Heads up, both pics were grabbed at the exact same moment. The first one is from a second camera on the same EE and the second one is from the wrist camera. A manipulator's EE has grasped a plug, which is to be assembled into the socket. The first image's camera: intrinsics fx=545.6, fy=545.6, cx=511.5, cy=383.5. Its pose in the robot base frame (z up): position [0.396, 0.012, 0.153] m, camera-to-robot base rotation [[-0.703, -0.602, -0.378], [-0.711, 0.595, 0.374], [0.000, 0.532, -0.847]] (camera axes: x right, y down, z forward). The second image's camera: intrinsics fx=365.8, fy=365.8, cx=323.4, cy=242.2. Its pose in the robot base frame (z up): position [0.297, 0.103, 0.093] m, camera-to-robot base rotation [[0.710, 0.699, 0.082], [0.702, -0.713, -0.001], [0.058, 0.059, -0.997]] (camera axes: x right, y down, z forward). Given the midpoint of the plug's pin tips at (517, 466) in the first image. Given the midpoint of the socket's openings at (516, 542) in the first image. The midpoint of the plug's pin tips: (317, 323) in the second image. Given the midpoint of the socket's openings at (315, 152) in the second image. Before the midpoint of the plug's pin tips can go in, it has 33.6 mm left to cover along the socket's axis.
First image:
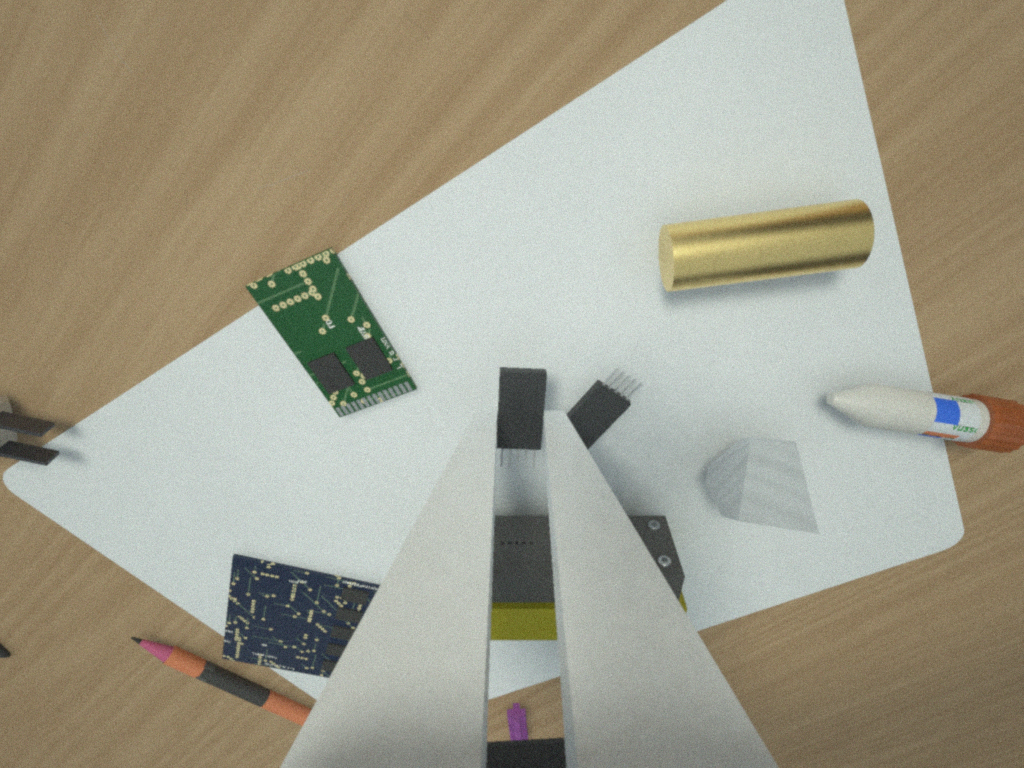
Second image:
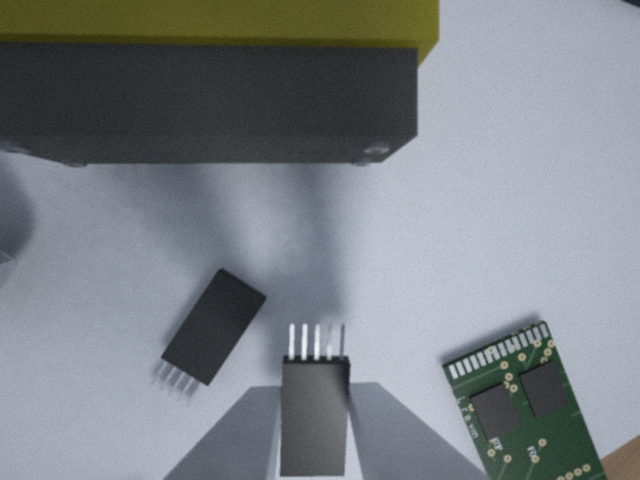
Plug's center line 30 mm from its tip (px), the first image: (522, 381)
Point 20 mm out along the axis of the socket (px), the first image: (517, 500)
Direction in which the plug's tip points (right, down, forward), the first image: [-0.05, 0.90, 0.43]
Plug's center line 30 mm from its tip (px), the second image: (312, 456)
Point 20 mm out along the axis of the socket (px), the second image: (317, 256)
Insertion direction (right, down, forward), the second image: [-0.01, -1.00, -0.06]
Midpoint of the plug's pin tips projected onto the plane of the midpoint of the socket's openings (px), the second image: (315, 153)
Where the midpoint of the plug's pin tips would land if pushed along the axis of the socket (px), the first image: (516, 540)
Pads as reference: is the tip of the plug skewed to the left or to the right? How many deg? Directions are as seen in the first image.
Left, 3°
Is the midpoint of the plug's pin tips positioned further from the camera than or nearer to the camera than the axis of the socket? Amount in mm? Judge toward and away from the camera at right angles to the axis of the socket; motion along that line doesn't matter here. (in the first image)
Further, 1 mm
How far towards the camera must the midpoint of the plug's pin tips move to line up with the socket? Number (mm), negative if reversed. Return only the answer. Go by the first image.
1
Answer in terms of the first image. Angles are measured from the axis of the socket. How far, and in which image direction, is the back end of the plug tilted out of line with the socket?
3° to the right
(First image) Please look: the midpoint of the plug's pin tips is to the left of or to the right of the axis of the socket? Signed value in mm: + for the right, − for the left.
0
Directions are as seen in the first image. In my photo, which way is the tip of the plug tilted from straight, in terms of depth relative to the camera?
Toward the camera
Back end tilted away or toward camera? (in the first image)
away
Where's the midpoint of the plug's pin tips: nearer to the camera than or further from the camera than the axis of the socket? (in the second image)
Further
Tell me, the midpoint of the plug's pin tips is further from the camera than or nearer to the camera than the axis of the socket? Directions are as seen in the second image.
Further
